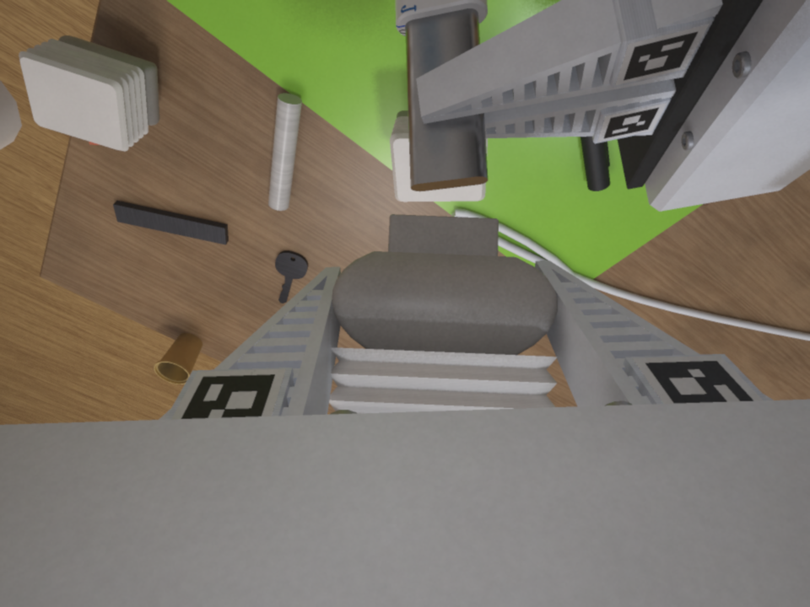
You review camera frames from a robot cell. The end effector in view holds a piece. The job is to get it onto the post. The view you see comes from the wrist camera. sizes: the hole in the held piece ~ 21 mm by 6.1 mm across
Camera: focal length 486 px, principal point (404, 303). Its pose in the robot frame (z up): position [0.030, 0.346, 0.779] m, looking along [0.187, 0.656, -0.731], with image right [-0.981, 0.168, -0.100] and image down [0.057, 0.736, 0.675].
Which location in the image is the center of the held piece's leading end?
(442, 223)
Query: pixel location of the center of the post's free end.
(448, 184)
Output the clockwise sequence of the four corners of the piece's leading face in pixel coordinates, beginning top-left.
(389, 213), (499, 218), (490, 231), (391, 227)
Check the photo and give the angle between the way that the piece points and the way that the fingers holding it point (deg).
52°
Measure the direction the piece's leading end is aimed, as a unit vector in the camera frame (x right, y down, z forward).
[0.04, -0.99, 0.12]
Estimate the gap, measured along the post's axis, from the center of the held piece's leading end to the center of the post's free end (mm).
10.7 mm
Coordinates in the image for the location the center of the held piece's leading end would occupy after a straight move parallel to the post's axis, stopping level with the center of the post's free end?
(440, 183)
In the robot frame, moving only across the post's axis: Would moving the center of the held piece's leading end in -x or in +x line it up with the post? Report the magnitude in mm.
-x, 2.0 mm
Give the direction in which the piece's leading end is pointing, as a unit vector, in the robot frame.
[-0.07, -0.64, -0.76]
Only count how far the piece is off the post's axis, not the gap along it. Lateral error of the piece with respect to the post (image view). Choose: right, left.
Left
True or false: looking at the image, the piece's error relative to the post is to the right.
False
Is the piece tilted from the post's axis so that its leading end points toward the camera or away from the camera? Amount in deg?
toward, 1°
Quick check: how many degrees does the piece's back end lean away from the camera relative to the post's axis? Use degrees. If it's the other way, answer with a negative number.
1
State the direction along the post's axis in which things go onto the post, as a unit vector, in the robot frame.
[0.00, -0.64, -0.77]
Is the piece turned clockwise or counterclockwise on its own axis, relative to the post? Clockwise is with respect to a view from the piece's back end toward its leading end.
clockwise
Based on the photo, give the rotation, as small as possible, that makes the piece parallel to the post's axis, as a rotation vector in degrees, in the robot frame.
[0, -3, 3]
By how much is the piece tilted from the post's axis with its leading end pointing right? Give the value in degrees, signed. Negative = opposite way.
4
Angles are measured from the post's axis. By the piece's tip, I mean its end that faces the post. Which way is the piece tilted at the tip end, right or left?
Right
